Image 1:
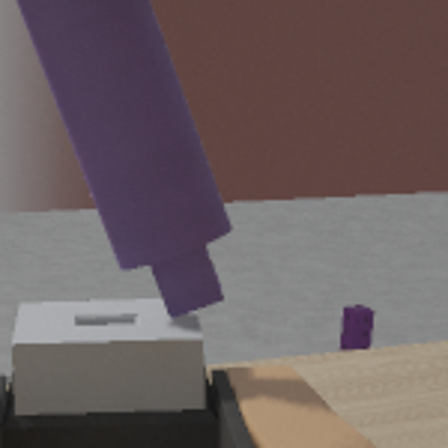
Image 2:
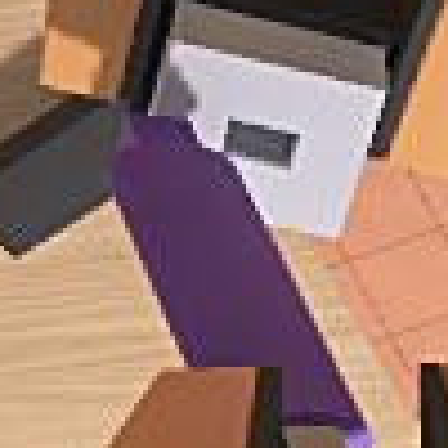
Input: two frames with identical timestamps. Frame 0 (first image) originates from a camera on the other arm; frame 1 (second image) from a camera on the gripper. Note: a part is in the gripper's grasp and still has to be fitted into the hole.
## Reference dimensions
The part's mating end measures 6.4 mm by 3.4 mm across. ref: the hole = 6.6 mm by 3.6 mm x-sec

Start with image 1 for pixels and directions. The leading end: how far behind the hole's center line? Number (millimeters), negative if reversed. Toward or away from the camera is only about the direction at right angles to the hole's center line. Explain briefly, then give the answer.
Image 1: leading end at (197, 305), hole at (106, 319)
Image 2: leading end at (152, 130), hole at (258, 143)
Let g be the gap along the axis, d the offset away from image 1's camera, and s the offset to the right in image 1
s ≈ 10.2 mm
In image 1 it looks 1.2 mm out along the axis: 0.96 g + 0.26 d - 0.01 s = 1.2
In image 2 it looks -0.9 mm out along the axis: 0.53 g + 0.82 d - 0.21 s = -0.9
Solving: g = 1.1 mm, d = 0.8 mm
So: 0.8
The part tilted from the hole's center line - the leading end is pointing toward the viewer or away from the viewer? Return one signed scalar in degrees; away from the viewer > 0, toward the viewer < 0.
1
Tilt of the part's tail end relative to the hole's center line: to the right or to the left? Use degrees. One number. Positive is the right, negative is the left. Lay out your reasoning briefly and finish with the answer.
Leading end at (197, 305)
30 mm back along its center line: (102, 51)
If it were straight, that would be at (193, 32)
The difference has a component of 91.8 px to the left
At about 9.4 px/mm, that's 91.8 / 9.4 = 9.8 mm
Its tail end leans asin(9.8 / 30) = 19° that way, so its leading end points to the right
So: -19
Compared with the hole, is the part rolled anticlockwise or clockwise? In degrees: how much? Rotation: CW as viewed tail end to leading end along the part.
Clockwise, 3 degrees
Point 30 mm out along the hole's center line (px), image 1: (98, 47)
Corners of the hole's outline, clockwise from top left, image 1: (77, 316), (135, 314), (136, 323), (77, 324)
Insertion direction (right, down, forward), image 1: [0.03, 0.96, 0.29]
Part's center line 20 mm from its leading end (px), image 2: (212, 260)
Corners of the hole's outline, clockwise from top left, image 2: (229, 120), (296, 135), (287, 166), (220, 151)
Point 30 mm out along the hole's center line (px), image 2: (251, 334)
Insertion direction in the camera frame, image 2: [0.00, -0.62, 0.79]
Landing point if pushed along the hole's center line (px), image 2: (153, 123)
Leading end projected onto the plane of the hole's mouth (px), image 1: (197, 315)
